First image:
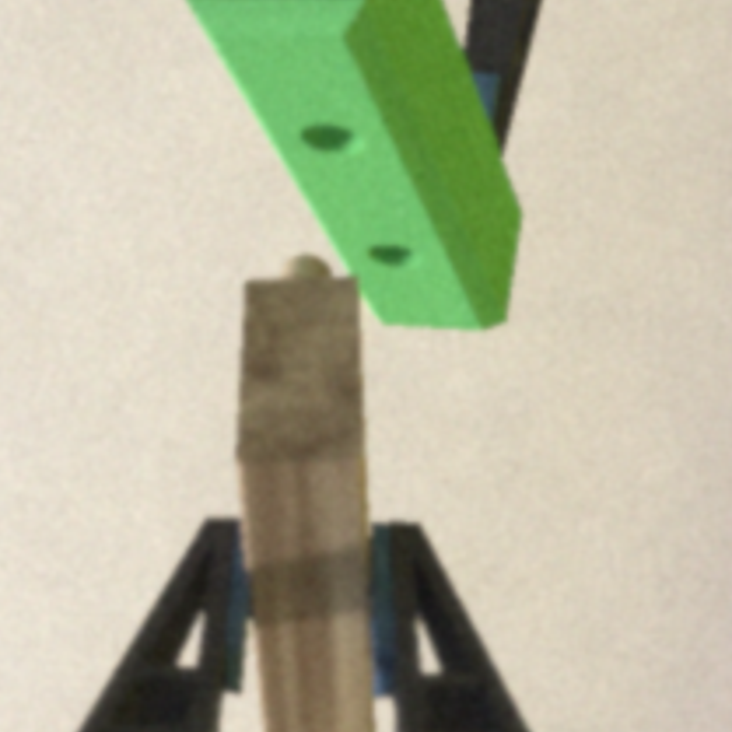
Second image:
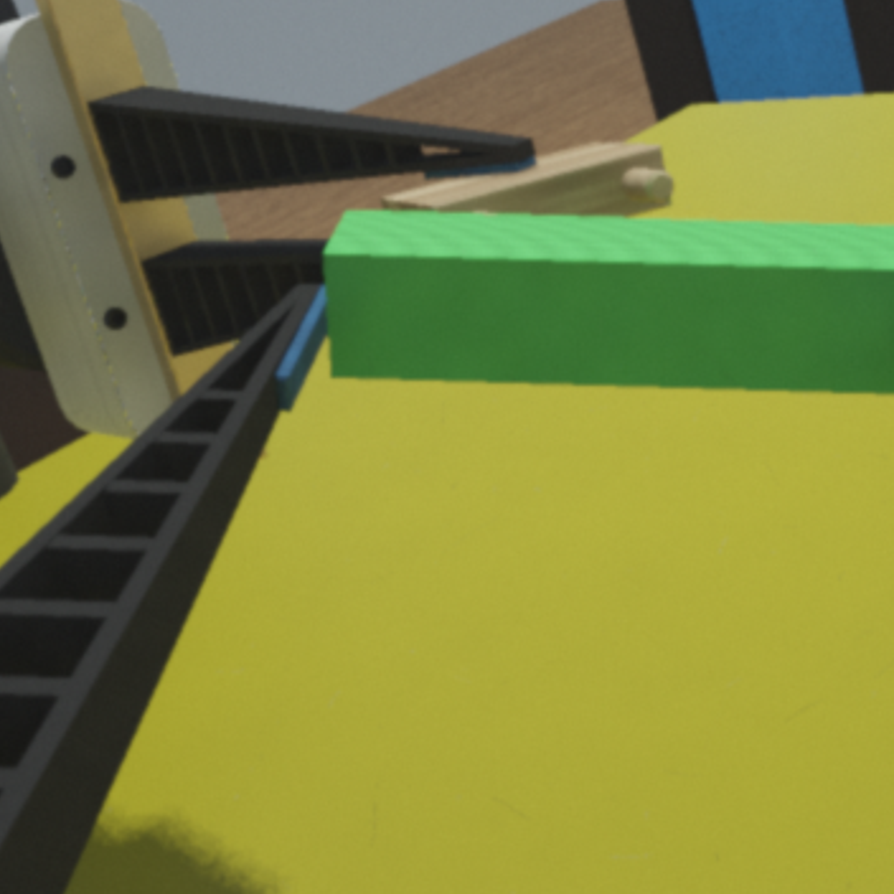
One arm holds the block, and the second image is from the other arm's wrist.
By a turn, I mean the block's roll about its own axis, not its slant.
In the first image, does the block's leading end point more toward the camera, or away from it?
Away
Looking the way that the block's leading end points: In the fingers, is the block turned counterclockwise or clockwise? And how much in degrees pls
4.0° counterclockwise
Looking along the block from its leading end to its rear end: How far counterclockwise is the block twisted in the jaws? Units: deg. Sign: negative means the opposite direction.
-4.0
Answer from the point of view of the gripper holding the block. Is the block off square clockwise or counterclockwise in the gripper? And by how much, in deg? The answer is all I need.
4.0° counterclockwise
